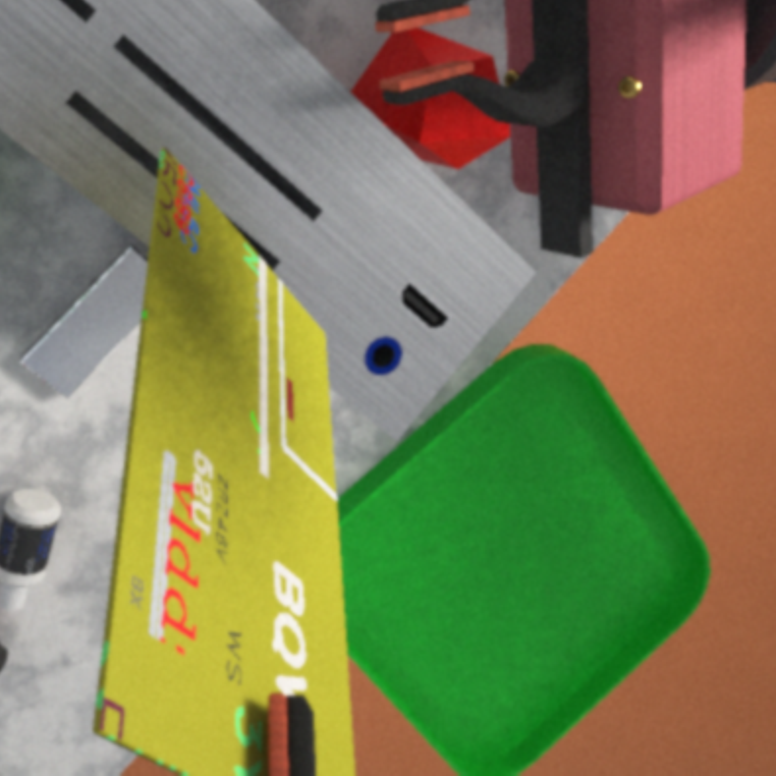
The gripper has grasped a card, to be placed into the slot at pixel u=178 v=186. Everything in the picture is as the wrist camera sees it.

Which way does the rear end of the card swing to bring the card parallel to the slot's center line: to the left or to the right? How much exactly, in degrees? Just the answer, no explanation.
right, 15°
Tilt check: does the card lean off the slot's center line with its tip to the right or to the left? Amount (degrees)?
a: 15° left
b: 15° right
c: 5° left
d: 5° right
b
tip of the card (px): (250, 249)
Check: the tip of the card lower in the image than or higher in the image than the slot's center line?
lower
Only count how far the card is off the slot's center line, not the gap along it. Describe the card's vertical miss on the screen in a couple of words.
Too far down
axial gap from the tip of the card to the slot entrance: 30.4 mm
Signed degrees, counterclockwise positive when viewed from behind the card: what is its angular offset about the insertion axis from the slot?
-12
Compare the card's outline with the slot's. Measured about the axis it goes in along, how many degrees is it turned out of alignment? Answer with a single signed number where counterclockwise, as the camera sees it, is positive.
-12 degrees
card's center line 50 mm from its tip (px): (249, 507)
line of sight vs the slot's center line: 17°
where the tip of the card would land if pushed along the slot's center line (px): (208, 211)
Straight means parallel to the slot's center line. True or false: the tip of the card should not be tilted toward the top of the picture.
True
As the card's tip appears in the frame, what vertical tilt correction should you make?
Tip tilted down
